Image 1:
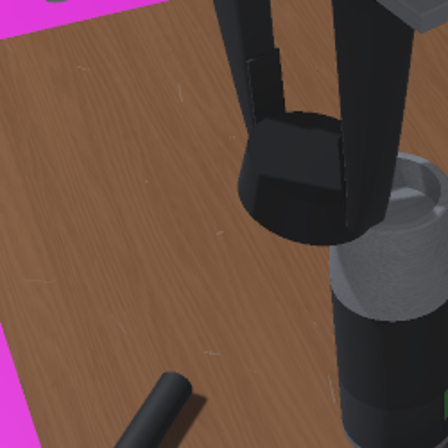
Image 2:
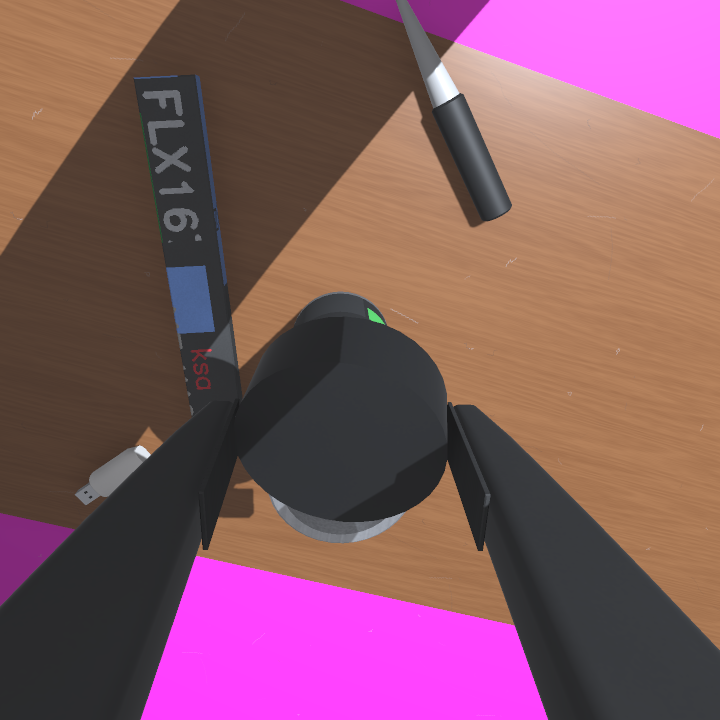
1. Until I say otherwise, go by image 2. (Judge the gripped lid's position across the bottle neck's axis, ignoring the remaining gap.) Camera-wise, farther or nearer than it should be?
Nearer
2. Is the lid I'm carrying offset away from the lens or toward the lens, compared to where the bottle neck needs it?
It's offset toward the lens.
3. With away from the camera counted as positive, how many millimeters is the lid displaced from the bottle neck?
-33.2 mm
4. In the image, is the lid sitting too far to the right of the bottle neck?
Yes
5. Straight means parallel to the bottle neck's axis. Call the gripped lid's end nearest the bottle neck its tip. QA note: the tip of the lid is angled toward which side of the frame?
Right
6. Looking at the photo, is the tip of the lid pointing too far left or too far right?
It's pointing too far right.
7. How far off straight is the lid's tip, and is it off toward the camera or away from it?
14°, toward the camera
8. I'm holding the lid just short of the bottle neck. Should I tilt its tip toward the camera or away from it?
Away from the camera.
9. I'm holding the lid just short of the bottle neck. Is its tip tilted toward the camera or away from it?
Toward the camera.
